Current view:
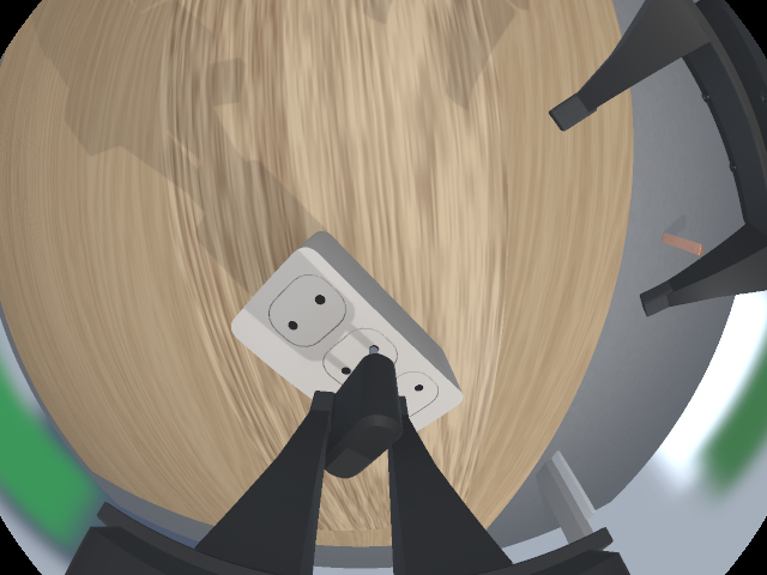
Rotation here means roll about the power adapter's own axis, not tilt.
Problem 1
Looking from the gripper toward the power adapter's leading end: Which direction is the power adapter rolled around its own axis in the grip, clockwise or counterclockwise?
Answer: clockwise
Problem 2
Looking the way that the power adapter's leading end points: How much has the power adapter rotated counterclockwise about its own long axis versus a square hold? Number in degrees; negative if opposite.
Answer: -29
